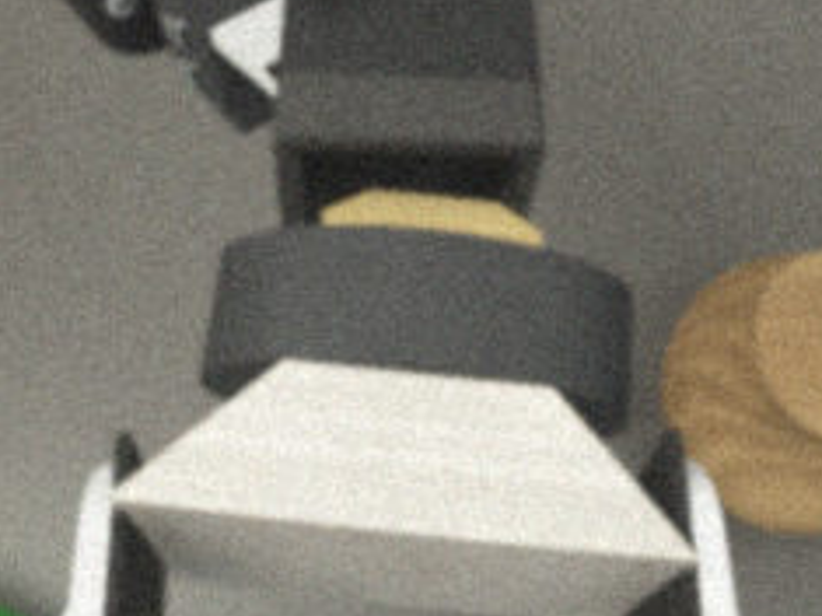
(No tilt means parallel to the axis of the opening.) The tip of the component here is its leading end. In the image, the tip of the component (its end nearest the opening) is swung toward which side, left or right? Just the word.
right

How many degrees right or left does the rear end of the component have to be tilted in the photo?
5° right.

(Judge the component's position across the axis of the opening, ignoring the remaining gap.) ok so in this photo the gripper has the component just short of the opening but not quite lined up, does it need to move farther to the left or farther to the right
farther to the left

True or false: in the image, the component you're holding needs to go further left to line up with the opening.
True

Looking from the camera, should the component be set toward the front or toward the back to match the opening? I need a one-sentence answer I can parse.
It should be set toward the back.
